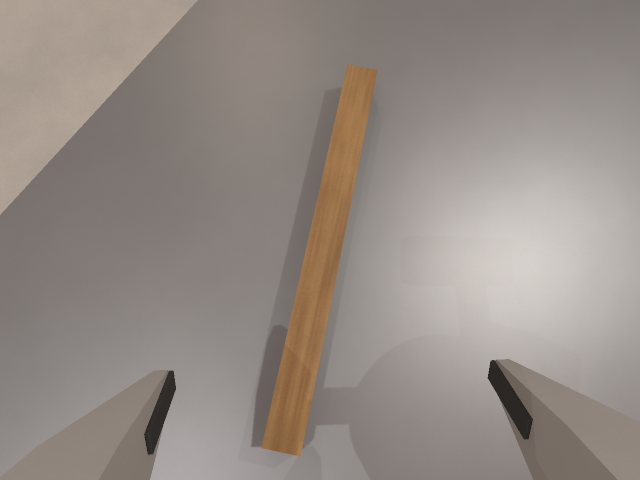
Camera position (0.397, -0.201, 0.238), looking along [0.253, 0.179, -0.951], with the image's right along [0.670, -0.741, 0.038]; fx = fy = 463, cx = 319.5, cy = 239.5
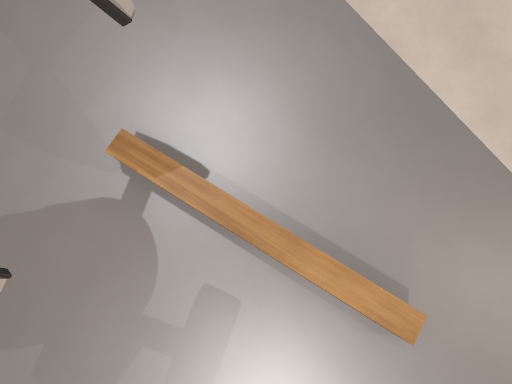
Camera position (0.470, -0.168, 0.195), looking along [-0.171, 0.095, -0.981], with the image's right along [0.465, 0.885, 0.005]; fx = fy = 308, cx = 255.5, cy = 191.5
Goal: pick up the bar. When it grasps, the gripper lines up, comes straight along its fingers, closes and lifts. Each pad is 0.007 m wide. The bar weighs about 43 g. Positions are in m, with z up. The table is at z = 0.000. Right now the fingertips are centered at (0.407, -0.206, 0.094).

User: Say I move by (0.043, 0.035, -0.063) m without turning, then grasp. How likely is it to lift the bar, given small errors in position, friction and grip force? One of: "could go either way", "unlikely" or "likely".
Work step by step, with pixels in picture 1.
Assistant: Open fingertips: (228, 258) and (430, 253)
Their height above the table: 0.030 m
Way in: clear.
Between the pads: nothing. They close 0.010 m short of it.
Answer: unlikely
